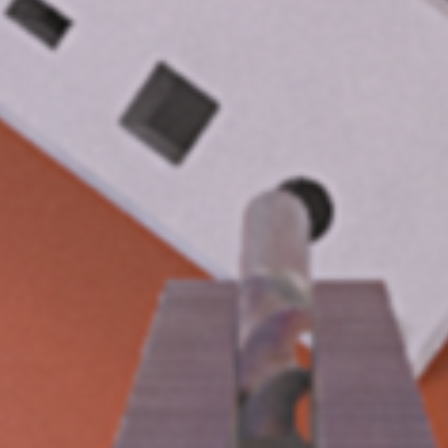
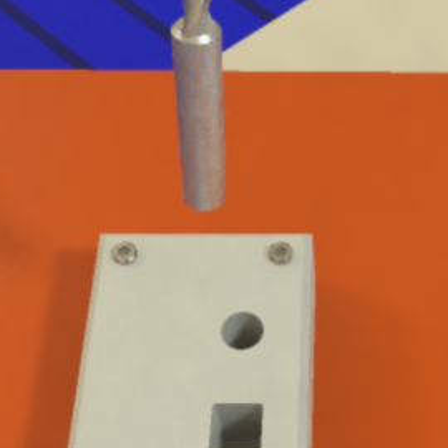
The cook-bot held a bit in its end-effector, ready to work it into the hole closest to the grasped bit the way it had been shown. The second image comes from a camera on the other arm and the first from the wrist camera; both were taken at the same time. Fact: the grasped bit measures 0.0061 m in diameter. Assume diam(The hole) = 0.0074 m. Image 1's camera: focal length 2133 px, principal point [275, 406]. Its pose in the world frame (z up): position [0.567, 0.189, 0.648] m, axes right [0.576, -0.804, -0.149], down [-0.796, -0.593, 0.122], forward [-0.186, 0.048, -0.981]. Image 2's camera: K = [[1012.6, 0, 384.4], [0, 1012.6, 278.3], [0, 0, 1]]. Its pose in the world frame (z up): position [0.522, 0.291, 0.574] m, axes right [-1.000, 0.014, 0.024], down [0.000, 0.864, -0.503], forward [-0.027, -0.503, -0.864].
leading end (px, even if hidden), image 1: [275, 221]
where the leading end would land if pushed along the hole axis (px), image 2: [232, 320]
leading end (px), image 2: [204, 199]
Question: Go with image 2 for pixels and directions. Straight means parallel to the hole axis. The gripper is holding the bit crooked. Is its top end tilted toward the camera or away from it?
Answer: away
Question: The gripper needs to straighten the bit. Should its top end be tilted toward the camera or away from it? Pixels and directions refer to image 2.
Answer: toward
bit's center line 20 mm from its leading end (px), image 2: [198, 83]
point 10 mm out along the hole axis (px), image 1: [287, 214]
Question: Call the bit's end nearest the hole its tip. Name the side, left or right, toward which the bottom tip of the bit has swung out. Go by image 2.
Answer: left
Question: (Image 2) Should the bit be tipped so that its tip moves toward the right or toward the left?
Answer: Its tip should move toward the right.
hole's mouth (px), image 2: [242, 330]
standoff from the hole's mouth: 36.9 mm
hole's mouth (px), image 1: [300, 211]
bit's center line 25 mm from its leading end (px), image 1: [275, 293]
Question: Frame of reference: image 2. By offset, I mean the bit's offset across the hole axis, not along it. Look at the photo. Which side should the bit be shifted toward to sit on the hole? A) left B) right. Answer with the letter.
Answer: B
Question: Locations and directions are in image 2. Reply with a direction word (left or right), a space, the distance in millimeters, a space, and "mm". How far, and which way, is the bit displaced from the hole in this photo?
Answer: left 1.3 mm
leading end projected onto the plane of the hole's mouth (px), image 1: [325, 208]
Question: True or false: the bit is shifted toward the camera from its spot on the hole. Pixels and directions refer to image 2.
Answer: False
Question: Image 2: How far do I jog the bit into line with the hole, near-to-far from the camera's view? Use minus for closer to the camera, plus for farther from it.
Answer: -2.5 mm
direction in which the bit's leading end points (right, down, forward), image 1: [0.00, -0.31, 0.95]
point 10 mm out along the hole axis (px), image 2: [236, 302]
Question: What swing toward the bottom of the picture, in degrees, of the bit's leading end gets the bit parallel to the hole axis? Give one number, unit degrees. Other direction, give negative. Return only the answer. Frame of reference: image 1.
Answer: 11
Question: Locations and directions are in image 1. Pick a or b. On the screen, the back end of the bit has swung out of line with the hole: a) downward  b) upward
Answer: a
